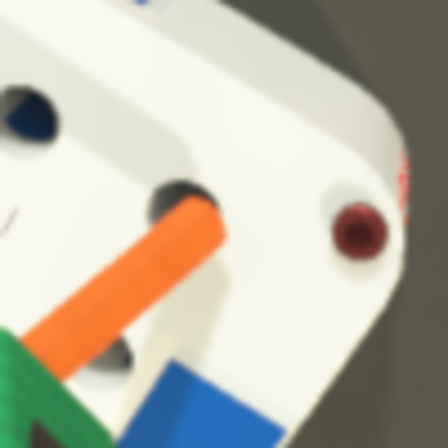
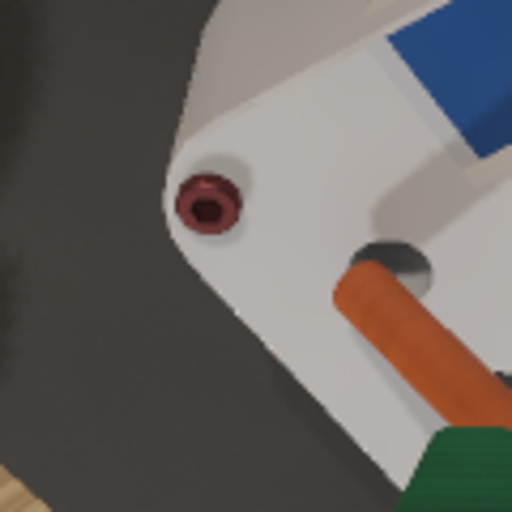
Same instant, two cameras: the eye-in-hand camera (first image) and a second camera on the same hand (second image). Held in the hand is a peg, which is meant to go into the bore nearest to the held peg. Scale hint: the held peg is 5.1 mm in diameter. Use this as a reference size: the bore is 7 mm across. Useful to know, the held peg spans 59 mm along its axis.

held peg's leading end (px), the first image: (206, 221)
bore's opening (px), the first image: (183, 217)
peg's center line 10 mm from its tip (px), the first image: (134, 282)
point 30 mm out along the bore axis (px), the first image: (115, 356)
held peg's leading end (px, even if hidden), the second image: (358, 285)
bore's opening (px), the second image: (390, 274)
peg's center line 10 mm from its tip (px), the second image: (424, 351)
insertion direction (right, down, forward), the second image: [-0.05, -0.63, 0.77]
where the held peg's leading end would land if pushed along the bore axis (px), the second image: (359, 268)
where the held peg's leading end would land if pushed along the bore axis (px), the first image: (210, 212)
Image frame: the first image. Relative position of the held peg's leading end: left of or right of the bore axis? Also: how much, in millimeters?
2.0 mm right
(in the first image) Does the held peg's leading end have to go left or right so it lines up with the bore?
left
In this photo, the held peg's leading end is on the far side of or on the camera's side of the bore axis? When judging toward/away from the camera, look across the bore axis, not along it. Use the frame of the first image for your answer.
camera's side
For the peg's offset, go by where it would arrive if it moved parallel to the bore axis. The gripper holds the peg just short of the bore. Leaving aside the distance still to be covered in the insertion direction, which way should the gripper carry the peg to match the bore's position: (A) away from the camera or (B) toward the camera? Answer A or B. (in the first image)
A
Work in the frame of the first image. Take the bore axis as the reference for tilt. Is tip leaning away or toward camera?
toward
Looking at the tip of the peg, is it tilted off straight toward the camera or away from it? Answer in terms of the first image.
Toward
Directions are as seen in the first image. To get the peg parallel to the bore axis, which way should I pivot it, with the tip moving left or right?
left
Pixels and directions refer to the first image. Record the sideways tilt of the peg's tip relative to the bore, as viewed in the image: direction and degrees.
Right, 19.5°
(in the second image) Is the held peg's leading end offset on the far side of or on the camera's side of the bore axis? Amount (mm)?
0.3 mm to the camera's side
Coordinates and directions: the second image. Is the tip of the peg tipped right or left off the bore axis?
left
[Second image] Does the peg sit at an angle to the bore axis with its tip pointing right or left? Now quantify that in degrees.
33.6° left
